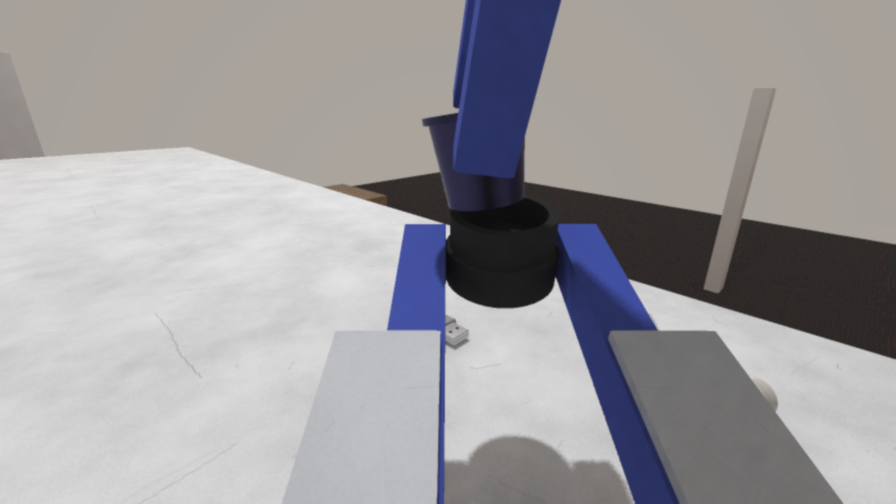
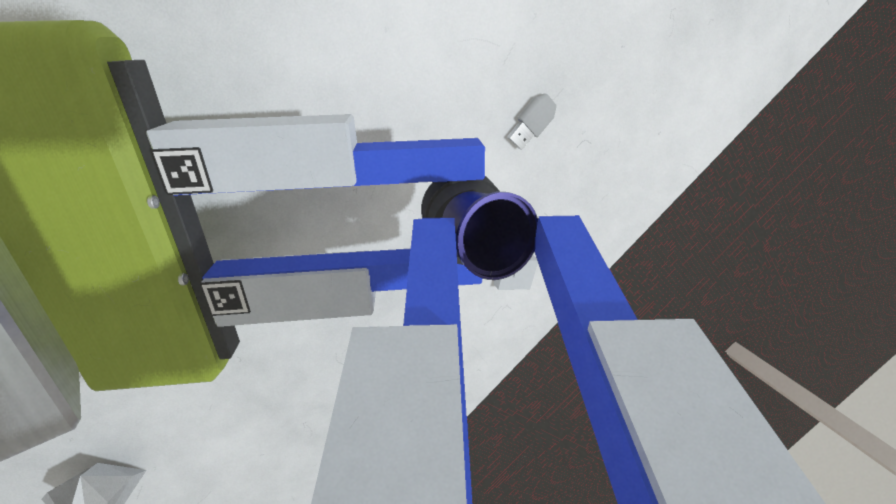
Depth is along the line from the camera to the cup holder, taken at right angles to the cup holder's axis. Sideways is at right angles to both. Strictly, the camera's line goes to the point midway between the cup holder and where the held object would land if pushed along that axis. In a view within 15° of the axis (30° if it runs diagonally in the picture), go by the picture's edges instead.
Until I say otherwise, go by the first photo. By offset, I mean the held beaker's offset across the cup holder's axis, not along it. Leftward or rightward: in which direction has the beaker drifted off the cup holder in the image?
Leftward

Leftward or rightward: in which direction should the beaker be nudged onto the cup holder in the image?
Rightward

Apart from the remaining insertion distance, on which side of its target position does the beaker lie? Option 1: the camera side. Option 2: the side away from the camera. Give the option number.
1

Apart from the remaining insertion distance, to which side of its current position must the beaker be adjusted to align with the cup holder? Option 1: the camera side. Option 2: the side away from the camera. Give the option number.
2

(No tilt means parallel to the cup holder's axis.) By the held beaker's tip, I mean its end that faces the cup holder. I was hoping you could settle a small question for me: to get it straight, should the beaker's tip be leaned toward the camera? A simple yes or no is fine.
No

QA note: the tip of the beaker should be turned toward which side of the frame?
Left
